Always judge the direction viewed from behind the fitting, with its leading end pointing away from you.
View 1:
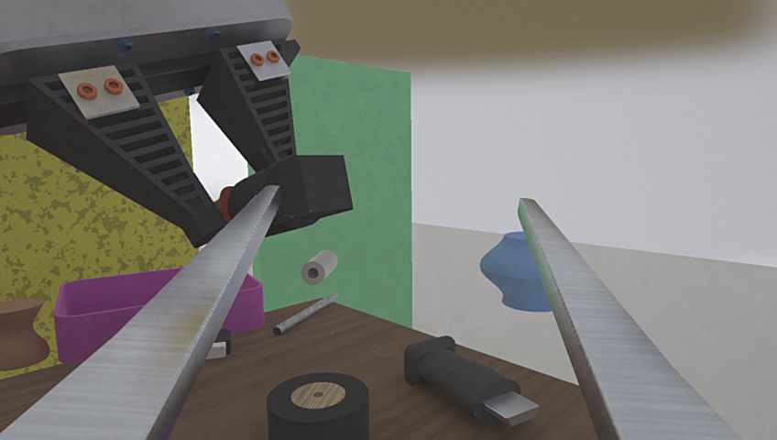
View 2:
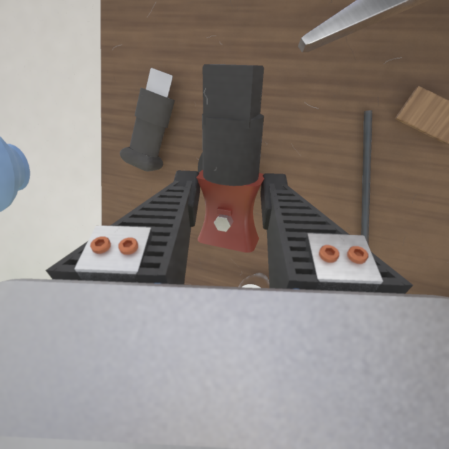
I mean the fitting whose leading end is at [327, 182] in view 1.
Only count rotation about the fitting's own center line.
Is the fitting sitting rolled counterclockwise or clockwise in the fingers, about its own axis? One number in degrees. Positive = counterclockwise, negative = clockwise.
17
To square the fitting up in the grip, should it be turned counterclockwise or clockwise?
clockwise
